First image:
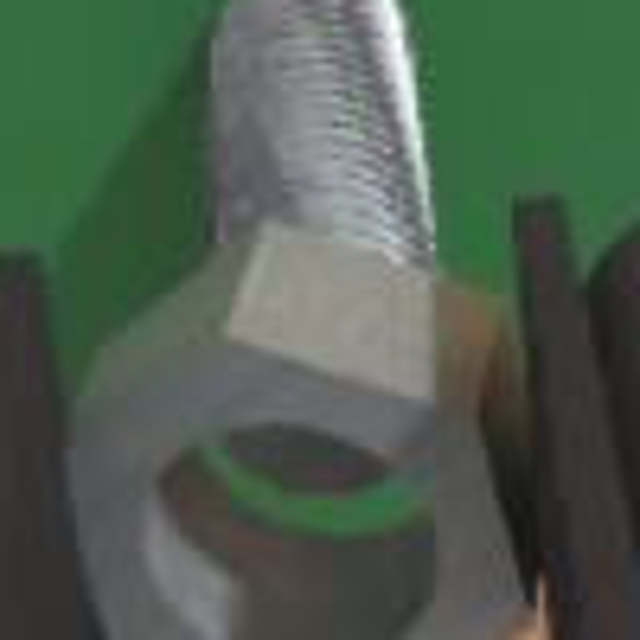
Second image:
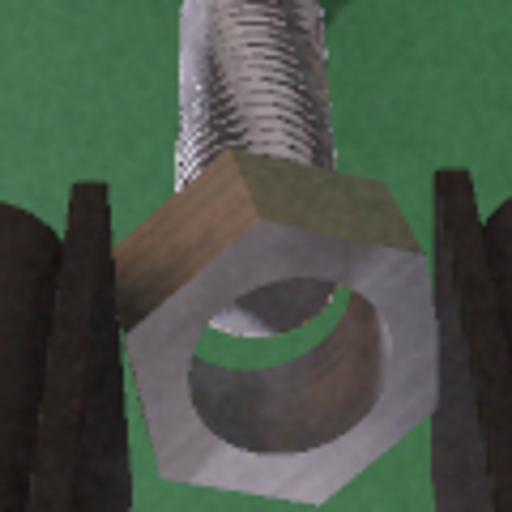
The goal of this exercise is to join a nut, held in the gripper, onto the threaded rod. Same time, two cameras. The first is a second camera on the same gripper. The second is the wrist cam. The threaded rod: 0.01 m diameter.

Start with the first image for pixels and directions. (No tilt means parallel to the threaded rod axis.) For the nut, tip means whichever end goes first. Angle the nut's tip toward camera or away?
away

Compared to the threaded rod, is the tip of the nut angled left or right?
Right.

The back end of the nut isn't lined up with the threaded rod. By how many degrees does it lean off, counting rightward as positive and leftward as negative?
-11°
